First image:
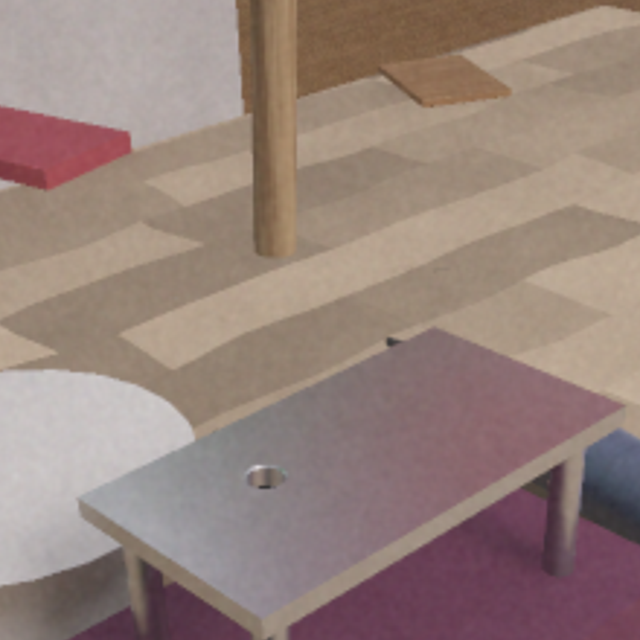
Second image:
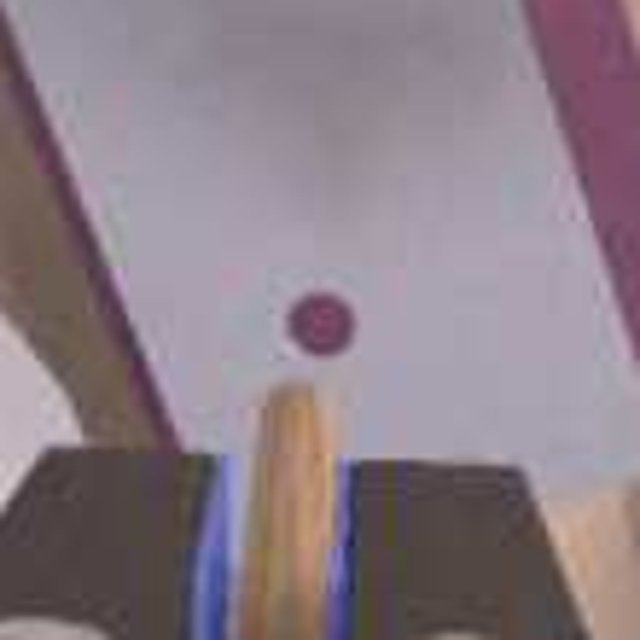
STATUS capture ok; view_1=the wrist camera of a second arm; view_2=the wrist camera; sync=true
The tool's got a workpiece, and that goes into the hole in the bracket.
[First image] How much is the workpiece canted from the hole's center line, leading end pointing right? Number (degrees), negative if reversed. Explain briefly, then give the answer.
Leading end at (275,249)
20 mm back along its center line: (273,85)
If it were straight, that would be at (266,85)
The difference has a component of 7.8 px right
At about 8.67 px/mm, that's 7.8 / 8.67 = 0.9 mm
Its tail end leans asin(0.9 / 20) = 3° that way, so its leading end points left
So: -3
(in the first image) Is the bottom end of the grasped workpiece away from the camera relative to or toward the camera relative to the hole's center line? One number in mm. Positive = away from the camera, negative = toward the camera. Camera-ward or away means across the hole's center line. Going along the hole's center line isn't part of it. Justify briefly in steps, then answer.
The first image: leading end at (275,249), hole at (265,476)
The second image: leading end at (298,416), hole at (320,327)
Let g be the gap along the axis, d the offset away from the first image's camera, and s the offset to the right in the first image
s ≈ 3.0 mm
In the first image it looks 28.0 mm out along the axis: 0.85 g + 0.53 d - 0.01 s = 28.0
In the second image it looks -0.9 mm across the axis (right is positive): -0.97 d + 0.24 s = -0.9
Solving: g = 31.9 mm, d = 1.7 mm
So: 1.7
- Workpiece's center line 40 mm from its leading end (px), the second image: (279,629)
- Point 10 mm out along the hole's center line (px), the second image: (316,365)
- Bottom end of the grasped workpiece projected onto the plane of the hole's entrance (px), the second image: (314,287)
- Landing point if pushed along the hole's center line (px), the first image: (286,468)
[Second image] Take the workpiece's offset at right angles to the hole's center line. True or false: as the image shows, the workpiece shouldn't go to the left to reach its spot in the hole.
True
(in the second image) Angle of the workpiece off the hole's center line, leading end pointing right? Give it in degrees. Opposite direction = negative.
-1
